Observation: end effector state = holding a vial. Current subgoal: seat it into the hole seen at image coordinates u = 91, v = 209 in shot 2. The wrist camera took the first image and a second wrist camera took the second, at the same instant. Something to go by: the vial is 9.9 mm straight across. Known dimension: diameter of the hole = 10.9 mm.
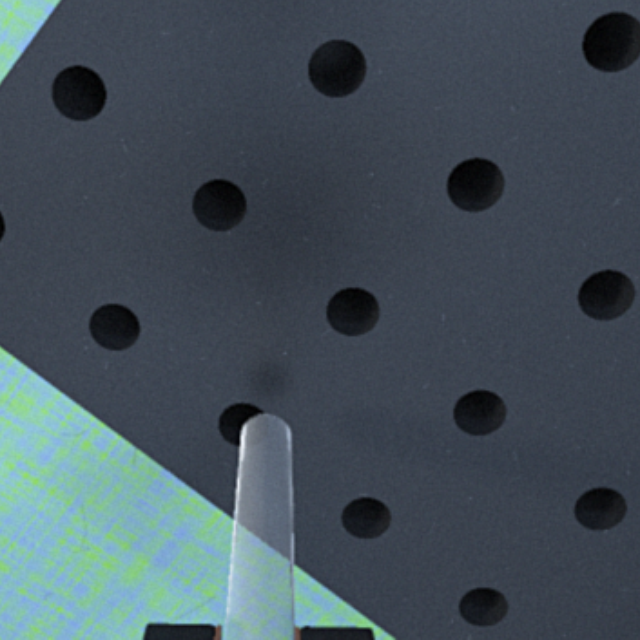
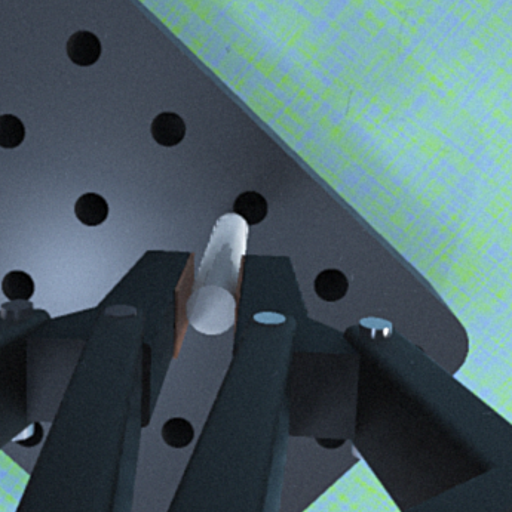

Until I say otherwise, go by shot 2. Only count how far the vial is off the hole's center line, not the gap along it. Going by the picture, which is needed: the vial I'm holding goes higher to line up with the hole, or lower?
higher
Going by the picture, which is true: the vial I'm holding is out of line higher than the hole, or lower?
lower
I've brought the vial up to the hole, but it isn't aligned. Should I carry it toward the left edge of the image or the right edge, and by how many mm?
The left edge, 43.9 mm
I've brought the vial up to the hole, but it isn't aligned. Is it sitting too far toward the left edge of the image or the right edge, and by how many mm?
The right edge, 43.9 mm
